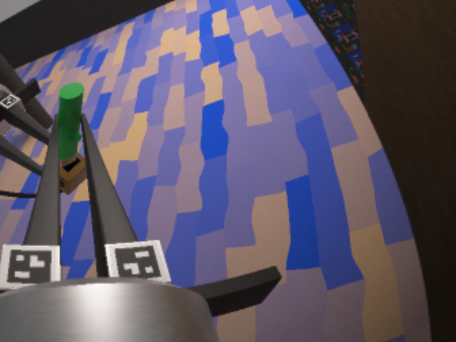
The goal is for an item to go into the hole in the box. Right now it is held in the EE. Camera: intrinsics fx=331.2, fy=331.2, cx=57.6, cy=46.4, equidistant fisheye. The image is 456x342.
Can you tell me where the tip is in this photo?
(67, 161)
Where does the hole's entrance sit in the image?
(71, 163)
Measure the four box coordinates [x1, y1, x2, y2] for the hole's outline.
[61, 155, 80, 172]
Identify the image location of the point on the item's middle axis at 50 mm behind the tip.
(69, 121)
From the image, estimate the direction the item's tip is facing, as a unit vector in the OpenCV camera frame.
[-0.01, 0.73, 0.68]
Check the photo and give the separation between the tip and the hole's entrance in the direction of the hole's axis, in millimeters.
10.0 mm
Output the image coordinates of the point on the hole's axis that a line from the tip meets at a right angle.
(71, 157)
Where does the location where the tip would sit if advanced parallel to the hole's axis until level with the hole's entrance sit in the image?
(66, 167)
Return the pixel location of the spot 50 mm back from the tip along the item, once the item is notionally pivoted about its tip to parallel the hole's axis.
(68, 122)
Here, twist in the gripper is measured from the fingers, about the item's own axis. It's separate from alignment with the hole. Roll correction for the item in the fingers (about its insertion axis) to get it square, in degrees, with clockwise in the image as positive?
31°
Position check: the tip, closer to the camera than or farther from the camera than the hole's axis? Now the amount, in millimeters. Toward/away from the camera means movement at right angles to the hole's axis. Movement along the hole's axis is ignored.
Closer, 3.4 mm
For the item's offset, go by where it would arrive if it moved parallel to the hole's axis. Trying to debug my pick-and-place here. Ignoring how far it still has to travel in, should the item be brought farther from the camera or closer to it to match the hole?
Farther
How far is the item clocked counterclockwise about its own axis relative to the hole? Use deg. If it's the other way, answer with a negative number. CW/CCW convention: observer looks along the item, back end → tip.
-14
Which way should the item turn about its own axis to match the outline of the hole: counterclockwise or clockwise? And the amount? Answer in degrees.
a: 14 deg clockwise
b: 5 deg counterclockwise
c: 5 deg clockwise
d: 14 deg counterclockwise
d
